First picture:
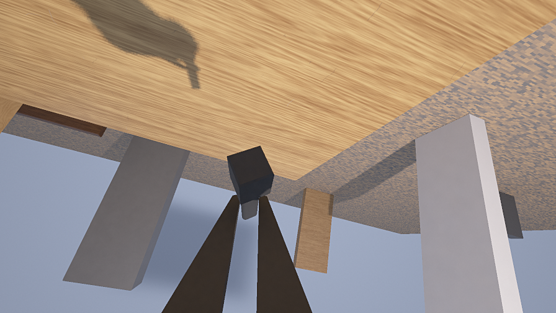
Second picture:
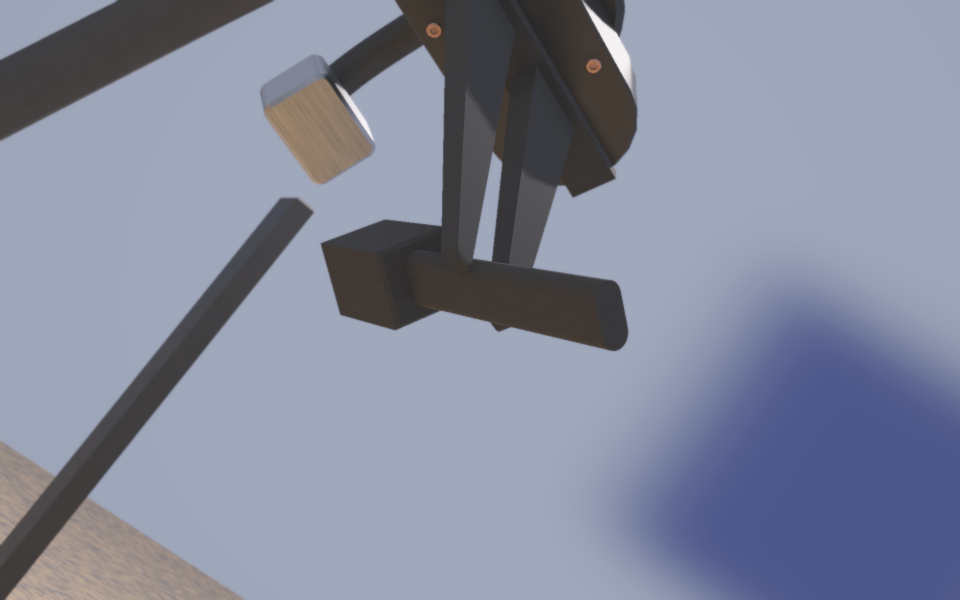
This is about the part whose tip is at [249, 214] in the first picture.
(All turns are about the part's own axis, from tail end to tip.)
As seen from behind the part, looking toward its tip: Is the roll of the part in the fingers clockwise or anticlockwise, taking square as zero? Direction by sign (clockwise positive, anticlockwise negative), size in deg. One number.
-24.0
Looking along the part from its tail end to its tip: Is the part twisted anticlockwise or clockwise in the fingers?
Anticlockwise
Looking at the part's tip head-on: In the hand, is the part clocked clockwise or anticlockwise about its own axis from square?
Clockwise
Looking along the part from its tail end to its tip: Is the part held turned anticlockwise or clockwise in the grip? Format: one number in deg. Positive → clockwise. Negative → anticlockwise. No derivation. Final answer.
-24.0
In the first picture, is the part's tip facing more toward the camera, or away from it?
Away
